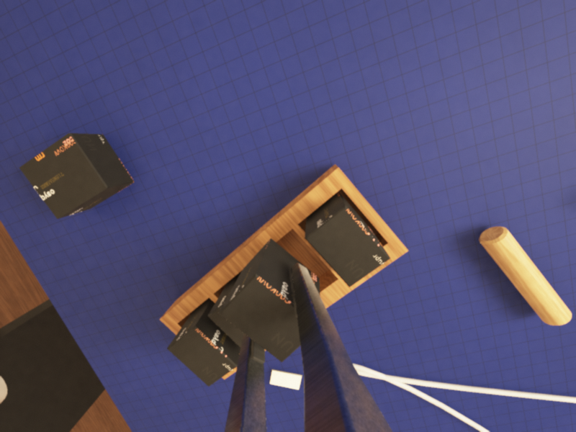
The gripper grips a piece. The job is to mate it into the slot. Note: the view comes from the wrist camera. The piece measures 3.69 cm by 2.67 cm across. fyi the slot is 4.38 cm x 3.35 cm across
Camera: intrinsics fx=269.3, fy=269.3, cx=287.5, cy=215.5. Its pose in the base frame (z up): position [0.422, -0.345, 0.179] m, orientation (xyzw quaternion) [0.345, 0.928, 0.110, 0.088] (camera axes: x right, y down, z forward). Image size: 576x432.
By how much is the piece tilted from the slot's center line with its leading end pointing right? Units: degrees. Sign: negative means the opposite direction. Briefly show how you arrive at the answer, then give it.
Leading end at [280, 273]
30 mm back along its center line: [273, 302]
If it were straight, that would be at [273, 302]
The difference has a component of 0.0 px right
At about 2.06 px/mm, that's 0.0 / 2.06 = 0.0 mm
Its back end leans asin(0.0 / 30) = 0° that way
Final answer: 0
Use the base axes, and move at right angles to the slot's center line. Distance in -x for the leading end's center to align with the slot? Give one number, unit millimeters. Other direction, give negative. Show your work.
Move right ≈ 8.6 mm, along [-0.63, 0.78, 0.00]
Move away from the camera ≈ 2.0 mm, along [0.78, 0.63, 0.00]
x: 8.6 × -0.63 + 2.0 × 0.78 = -3.9 mm
Final answer: 3.9
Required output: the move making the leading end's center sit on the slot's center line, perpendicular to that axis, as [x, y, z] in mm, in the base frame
[-3.9, 8.0, 0.0]
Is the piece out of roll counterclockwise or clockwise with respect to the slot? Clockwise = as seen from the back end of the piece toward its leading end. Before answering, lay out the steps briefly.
Across its leading end, its midline runs from [257, 254] to [303, 291]
Matched to the slot, that would run from [260, 251] to [300, 293]
So it's rolled about 8° counterclockwise
Final answer: counterclockwise
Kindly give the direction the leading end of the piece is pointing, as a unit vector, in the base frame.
[0.00, 0.00, -1.00]
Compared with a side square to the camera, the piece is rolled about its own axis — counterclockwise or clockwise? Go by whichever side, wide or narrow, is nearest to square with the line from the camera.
clockwise
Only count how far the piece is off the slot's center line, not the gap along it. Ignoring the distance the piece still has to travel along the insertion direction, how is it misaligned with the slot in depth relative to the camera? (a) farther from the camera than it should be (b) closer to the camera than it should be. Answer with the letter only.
b
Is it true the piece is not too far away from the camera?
Yes
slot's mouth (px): [295, 269]
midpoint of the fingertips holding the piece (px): [276, 289]
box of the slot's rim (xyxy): [253, 228, 338, 308]
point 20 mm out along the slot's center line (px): [293, 286]
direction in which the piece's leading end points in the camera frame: [0.09, -0.27, 0.96]
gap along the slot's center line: 11.7 mm
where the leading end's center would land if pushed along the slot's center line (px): [282, 264]
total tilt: 0°
